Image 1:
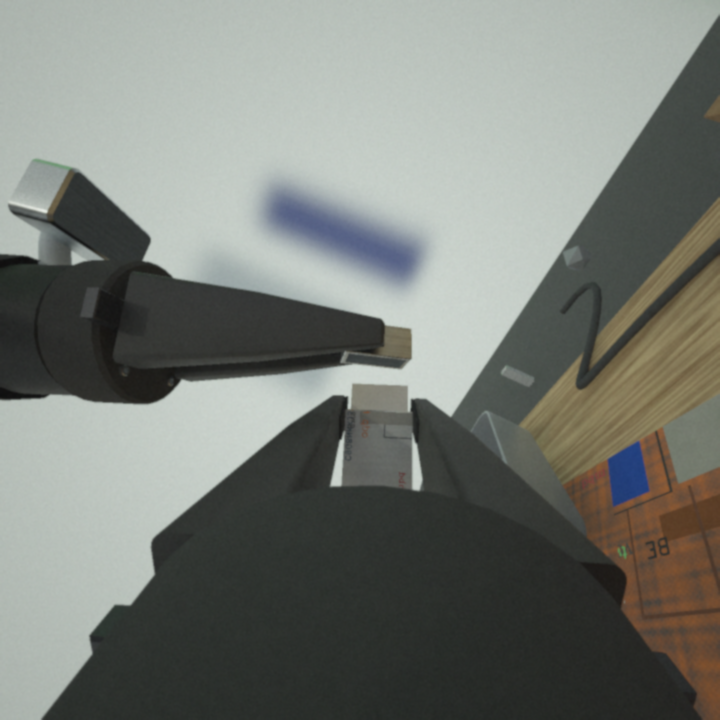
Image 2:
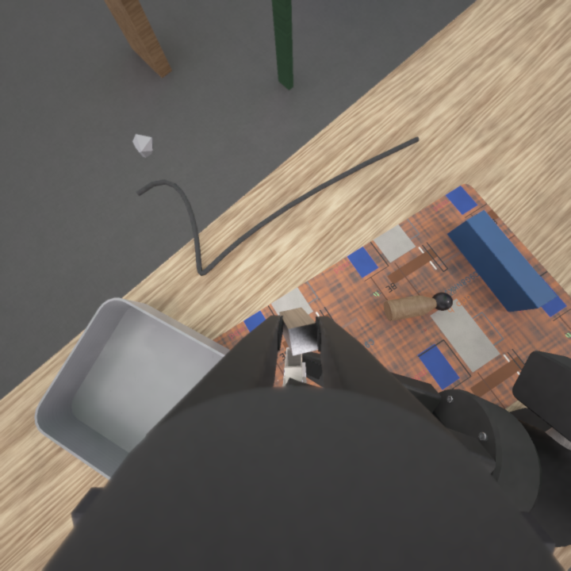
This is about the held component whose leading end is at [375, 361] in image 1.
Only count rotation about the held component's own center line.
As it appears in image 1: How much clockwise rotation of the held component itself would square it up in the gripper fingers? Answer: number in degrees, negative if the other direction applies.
-14
